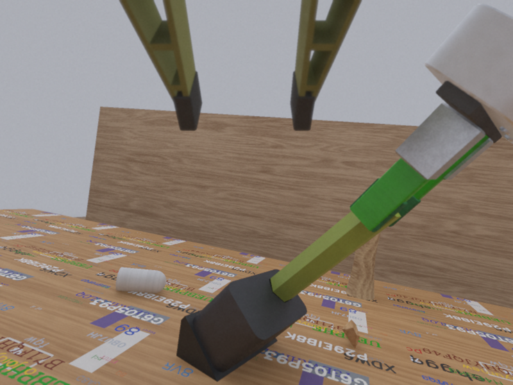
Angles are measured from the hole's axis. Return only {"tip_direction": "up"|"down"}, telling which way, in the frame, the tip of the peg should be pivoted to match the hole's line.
{"tip_direction": "down"}
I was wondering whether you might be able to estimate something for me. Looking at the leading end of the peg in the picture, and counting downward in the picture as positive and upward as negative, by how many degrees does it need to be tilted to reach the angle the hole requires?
+2°
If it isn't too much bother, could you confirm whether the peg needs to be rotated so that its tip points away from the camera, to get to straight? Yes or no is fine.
No
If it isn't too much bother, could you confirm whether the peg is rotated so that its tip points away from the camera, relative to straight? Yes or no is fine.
Yes
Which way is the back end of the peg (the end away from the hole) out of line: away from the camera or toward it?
Toward it
